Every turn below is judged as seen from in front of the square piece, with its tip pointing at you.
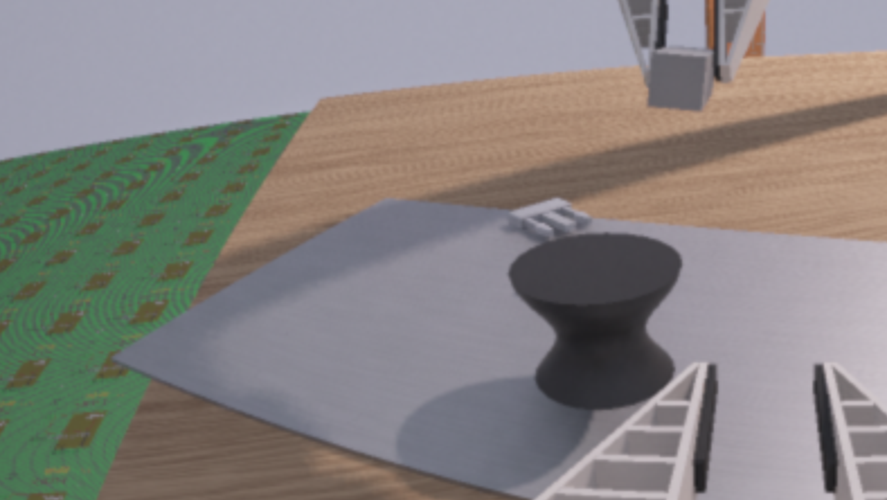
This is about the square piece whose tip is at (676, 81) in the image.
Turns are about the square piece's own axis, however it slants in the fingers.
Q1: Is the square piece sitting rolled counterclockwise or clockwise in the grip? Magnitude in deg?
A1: 9 degrees clockwise
